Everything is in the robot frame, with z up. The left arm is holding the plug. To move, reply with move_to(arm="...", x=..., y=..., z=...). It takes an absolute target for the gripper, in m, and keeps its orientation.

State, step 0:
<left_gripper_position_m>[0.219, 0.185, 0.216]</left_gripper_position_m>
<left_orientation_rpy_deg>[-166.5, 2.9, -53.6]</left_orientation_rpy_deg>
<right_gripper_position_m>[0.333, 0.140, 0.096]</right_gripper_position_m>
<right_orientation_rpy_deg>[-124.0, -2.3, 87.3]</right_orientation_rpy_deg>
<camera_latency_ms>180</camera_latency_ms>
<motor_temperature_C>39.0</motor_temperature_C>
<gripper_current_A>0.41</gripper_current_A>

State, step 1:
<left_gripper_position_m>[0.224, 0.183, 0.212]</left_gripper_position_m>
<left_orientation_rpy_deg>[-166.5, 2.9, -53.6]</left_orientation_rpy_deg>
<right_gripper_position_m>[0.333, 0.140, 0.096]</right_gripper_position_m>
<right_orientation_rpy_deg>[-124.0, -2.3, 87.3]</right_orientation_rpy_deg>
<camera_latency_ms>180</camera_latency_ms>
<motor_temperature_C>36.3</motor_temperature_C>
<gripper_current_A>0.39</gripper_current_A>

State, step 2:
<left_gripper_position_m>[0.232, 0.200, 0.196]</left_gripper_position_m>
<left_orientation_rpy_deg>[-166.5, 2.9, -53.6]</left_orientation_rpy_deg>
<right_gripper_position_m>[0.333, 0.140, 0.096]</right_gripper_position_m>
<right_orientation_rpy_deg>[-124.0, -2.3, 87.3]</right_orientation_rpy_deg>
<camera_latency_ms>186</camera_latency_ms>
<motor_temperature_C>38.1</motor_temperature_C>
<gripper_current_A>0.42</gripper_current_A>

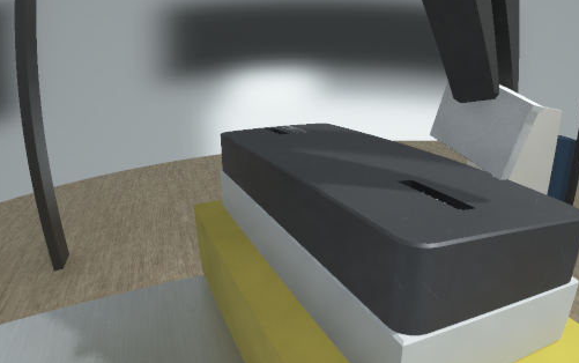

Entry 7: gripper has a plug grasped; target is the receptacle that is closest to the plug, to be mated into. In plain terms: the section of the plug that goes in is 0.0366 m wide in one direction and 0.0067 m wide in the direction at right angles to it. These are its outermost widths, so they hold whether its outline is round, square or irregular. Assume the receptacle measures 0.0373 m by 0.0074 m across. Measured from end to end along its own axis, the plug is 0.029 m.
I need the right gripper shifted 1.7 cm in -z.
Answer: move_to(arm="right", x=0.333, y=0.140, z=0.079)
